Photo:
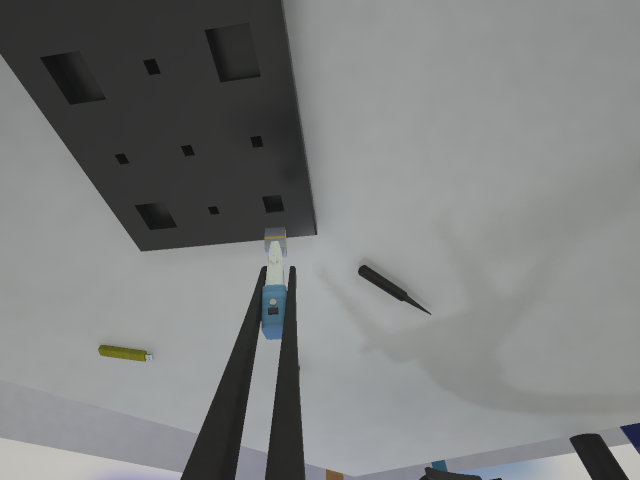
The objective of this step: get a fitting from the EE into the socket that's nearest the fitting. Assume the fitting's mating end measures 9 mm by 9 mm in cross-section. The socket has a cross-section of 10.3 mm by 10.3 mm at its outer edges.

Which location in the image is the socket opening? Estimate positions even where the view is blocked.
(273, 204)
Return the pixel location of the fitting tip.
(276, 232)
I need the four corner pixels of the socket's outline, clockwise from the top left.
(261, 197), (280, 195), (284, 211), (266, 212)
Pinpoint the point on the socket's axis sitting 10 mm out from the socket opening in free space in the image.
(270, 214)
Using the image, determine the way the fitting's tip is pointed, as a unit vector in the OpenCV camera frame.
[-0.08, -0.85, 0.53]
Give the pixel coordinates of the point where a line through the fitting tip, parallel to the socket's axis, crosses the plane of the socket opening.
(282, 199)
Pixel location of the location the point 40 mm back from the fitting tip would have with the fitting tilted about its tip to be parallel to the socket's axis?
(262, 299)
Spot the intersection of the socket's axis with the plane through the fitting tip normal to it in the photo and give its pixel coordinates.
(265, 238)
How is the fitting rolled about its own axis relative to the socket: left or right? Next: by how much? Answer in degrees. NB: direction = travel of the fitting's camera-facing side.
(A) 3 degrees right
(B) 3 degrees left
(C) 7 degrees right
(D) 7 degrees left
C
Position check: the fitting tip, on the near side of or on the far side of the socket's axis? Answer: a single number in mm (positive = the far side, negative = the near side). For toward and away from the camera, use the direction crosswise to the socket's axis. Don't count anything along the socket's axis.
-4.5
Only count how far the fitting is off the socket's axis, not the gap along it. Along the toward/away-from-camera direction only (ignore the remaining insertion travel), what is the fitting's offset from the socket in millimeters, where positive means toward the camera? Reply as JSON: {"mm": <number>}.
{"mm": 4.5}
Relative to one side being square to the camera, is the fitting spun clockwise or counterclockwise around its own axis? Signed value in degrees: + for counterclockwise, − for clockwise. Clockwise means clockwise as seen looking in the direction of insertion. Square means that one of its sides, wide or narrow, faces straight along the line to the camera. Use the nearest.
6
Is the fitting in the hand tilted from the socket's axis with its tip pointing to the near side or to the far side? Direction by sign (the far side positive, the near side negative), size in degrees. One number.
-15
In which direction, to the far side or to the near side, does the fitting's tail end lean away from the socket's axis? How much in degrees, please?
far side, 15 degrees
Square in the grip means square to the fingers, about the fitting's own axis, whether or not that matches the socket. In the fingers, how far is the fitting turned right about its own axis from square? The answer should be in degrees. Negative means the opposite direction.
1
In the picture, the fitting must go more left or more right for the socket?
More left
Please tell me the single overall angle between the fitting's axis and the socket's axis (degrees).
18 degrees
